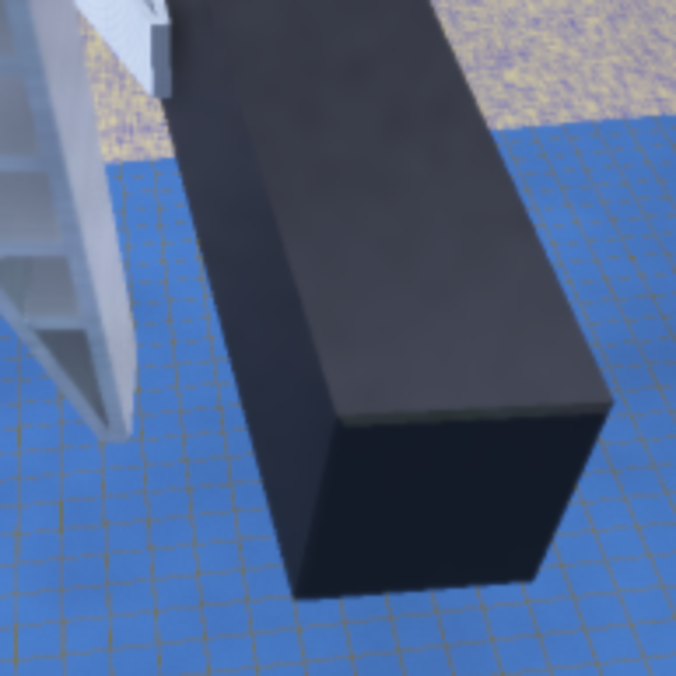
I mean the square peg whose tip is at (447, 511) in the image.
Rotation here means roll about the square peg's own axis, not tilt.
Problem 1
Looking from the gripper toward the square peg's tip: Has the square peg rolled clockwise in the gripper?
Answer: No
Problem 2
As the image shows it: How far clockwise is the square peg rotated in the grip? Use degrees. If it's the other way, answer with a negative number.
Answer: 5
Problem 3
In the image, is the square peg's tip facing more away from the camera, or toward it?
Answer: Toward
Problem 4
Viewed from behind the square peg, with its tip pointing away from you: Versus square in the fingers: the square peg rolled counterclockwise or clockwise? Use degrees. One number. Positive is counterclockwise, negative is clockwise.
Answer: 5
